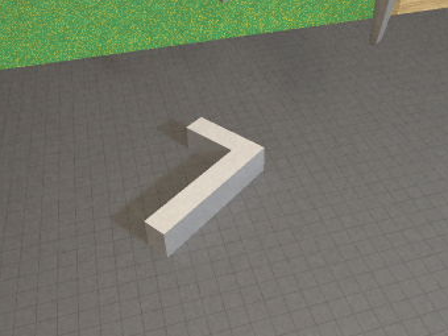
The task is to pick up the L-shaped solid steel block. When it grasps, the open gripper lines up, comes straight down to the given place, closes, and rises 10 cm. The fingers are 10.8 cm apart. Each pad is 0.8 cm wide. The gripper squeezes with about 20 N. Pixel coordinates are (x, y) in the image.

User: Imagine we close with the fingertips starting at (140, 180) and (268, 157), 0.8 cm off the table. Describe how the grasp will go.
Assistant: It's held firmly, and lifts cleanly.
